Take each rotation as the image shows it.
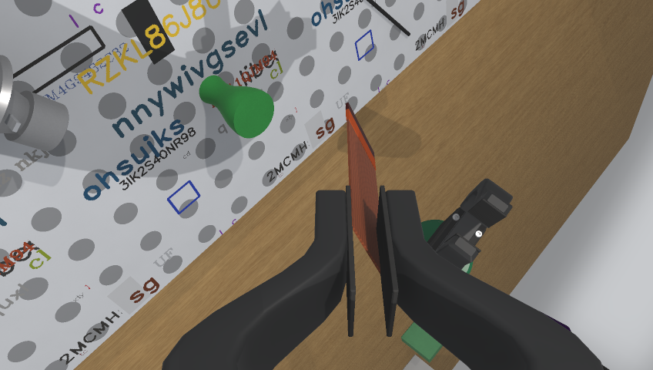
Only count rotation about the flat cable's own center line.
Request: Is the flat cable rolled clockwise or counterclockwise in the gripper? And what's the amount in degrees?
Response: 25.5 degrees counterclockwise
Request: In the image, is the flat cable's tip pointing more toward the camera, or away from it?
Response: away
